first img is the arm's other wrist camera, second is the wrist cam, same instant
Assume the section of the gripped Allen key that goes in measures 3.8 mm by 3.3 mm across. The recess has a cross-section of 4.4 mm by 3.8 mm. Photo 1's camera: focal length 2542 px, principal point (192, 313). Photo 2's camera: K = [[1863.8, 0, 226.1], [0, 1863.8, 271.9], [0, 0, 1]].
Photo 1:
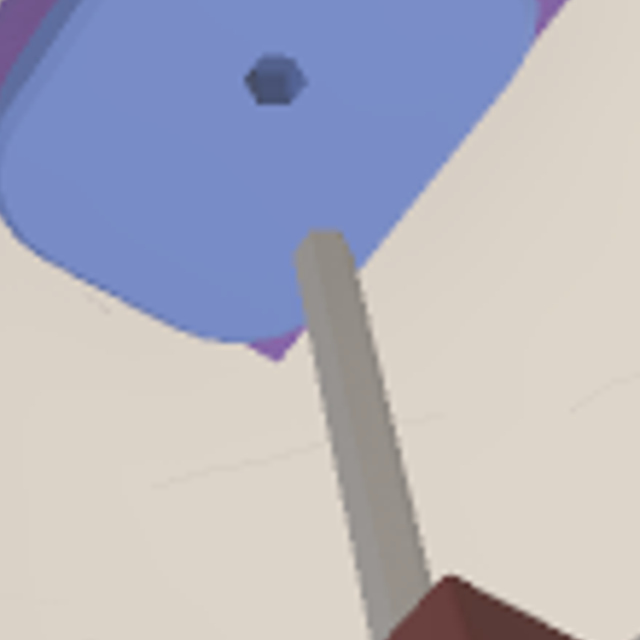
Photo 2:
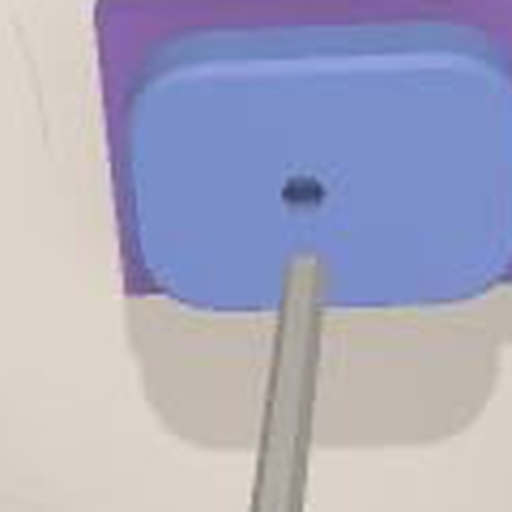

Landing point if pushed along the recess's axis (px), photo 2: (305, 164)
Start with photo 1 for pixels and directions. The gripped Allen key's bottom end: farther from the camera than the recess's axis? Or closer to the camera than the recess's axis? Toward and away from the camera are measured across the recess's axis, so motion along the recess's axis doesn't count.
Farther
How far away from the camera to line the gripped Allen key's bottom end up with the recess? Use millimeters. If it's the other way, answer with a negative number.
-2.3
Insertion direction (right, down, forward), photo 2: [0.03, -0.55, 0.83]
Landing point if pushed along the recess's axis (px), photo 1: (312, 108)
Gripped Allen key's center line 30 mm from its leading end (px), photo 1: (386, 544)
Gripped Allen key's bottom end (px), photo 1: (322, 251)
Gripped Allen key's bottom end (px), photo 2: (305, 270)
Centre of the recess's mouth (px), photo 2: (303, 194)
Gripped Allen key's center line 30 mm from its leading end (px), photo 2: (280, 478)
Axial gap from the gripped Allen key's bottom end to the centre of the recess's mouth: 18.3 mm
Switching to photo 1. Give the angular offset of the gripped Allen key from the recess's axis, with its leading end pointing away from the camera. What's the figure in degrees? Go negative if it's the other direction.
+1
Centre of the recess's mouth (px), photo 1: (275, 81)
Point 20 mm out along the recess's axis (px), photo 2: (303, 312)
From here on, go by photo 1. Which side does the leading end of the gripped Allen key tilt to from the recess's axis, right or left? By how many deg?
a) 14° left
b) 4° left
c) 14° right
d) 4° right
b
